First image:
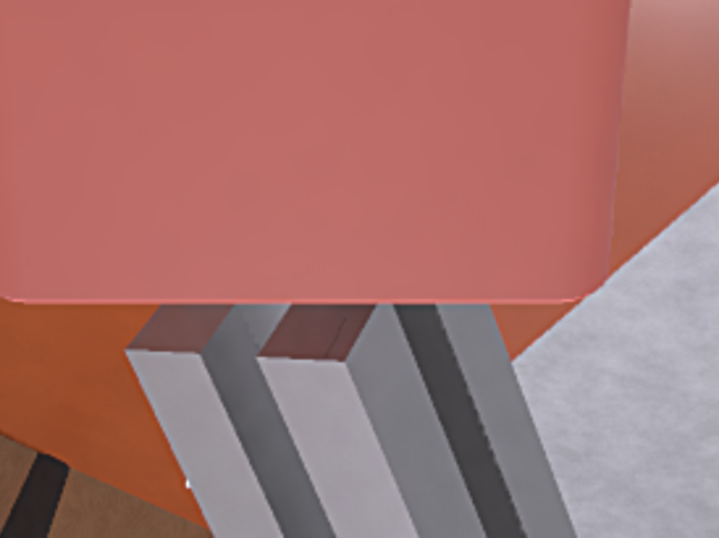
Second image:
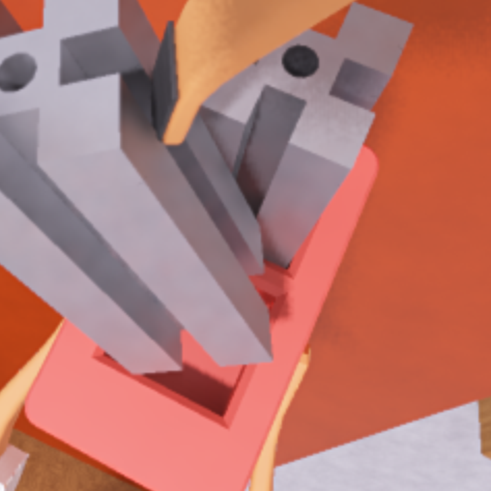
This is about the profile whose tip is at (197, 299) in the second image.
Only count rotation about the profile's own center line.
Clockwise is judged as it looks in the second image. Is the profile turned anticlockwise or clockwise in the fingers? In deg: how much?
Clockwise, 3.0°
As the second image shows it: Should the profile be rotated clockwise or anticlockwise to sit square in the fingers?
Anticlockwise
